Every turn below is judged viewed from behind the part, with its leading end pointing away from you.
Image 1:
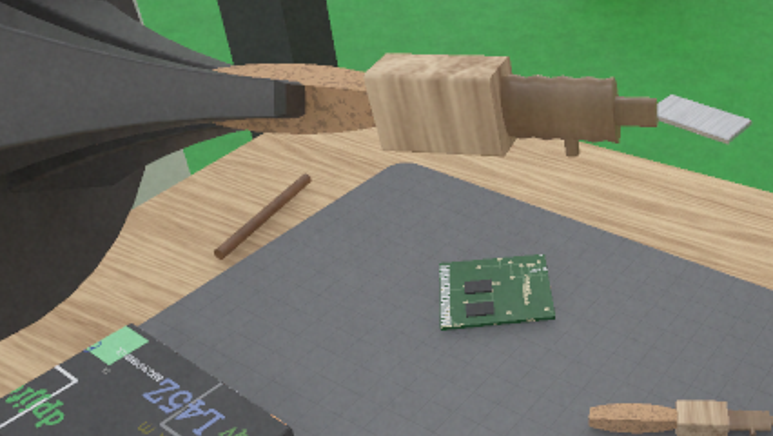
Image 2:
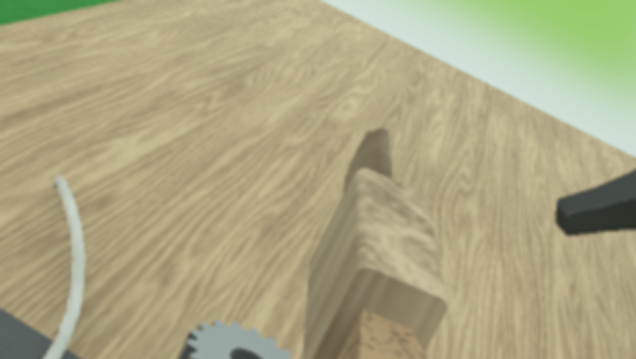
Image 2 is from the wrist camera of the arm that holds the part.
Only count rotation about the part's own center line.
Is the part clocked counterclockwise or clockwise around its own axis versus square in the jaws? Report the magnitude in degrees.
27.8 degrees clockwise
